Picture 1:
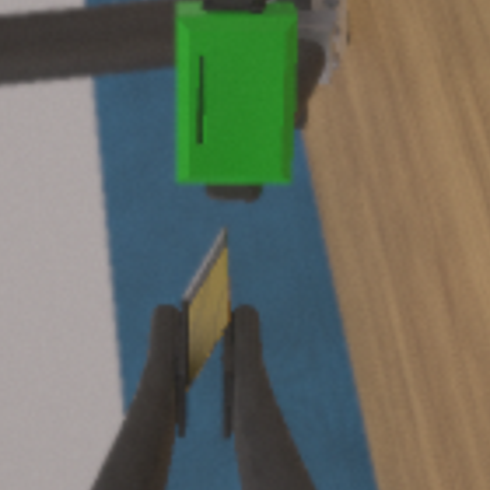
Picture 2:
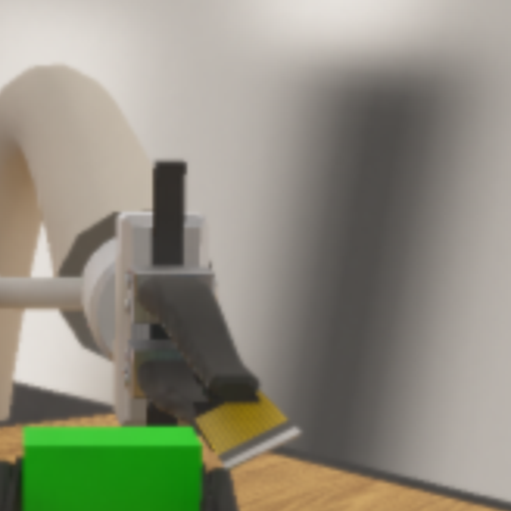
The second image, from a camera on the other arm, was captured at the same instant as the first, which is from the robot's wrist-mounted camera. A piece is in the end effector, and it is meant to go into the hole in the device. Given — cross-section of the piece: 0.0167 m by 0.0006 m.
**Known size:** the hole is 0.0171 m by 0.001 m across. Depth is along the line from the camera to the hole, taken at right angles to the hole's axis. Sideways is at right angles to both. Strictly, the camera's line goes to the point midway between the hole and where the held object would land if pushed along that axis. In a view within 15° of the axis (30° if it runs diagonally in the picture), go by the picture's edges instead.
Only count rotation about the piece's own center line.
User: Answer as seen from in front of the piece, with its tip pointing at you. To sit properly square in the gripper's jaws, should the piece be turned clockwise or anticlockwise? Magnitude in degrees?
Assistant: 28 degrees clockwise
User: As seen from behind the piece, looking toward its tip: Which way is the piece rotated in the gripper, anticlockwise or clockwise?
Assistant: Clockwise
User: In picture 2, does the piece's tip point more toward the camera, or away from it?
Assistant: Toward
